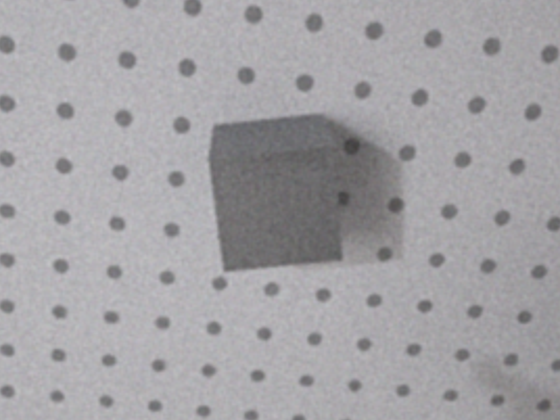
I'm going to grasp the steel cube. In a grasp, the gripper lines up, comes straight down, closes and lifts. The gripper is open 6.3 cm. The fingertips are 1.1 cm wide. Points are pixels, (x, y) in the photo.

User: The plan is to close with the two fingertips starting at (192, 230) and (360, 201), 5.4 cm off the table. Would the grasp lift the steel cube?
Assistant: No
